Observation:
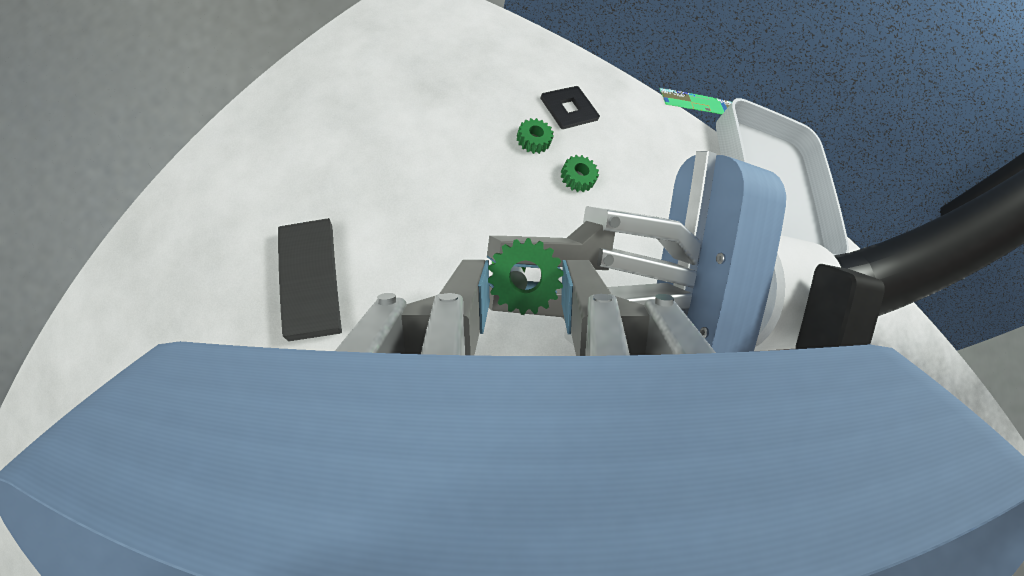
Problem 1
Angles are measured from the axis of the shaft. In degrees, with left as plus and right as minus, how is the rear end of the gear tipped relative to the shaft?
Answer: +5°
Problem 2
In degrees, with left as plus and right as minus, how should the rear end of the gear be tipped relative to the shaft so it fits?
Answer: -5°
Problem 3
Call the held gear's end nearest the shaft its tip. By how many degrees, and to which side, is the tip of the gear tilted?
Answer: 5° to the right
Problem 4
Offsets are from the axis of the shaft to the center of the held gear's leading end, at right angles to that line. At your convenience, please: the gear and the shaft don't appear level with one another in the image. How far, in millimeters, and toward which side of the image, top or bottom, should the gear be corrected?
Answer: Toward the bottom, 3.5 mm
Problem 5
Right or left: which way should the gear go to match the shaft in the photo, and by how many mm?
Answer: Left, 3.1 mm
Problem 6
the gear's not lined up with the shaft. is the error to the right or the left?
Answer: to the right
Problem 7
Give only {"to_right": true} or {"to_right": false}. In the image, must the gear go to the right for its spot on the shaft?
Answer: {"to_right": false}
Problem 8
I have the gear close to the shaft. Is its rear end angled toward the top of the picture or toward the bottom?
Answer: Top
